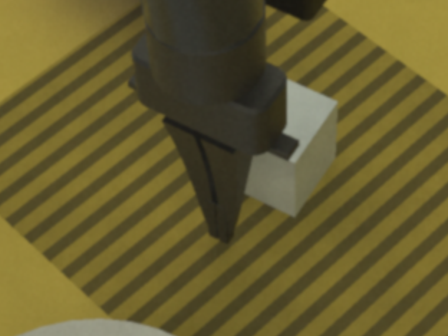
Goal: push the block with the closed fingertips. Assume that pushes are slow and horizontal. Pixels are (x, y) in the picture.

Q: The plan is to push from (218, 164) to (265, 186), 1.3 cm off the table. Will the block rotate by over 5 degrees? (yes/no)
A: yes
